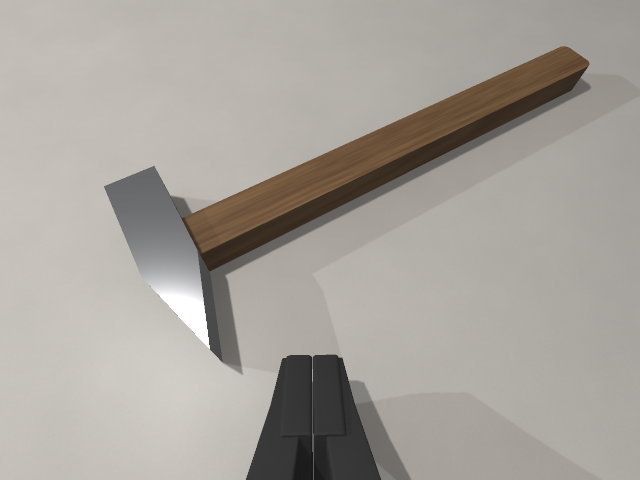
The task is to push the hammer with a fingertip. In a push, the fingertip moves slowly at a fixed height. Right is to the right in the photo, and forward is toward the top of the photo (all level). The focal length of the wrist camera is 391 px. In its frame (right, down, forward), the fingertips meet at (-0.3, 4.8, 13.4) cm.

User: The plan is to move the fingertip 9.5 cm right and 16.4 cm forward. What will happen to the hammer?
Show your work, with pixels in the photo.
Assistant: The push goes from (312, 380) to (487, 68).
In the photo, it goes mostly up.
The center of mass is at (210, 229).
The push's line passes right of the center of mass.
Pushing up, right of the center of mass, turns it counterclockwise.
Answer: It slides, and turns counterclockwise by about 10° (seen from above).
